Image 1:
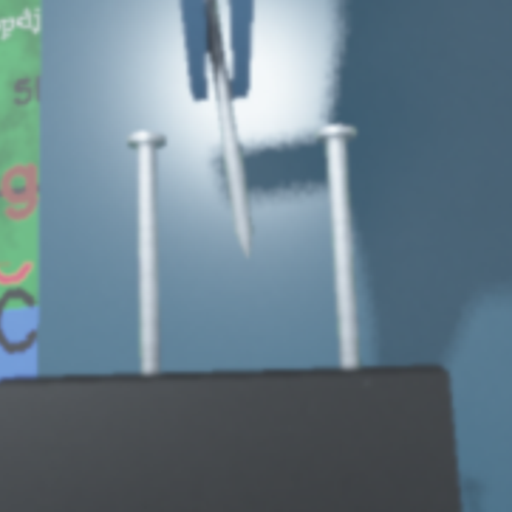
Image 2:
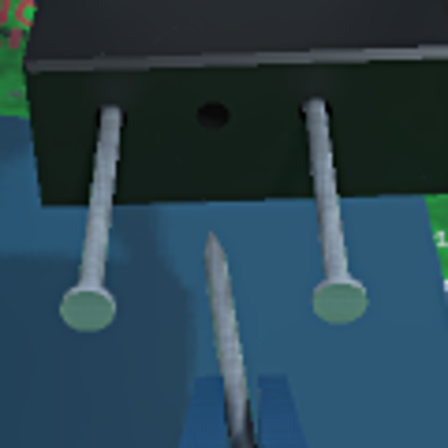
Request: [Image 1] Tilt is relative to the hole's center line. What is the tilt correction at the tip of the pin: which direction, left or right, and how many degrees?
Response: Left, 6°
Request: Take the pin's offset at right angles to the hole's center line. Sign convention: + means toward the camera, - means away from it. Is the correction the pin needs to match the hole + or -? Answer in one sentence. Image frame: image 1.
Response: The correction is +.
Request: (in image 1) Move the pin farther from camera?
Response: No
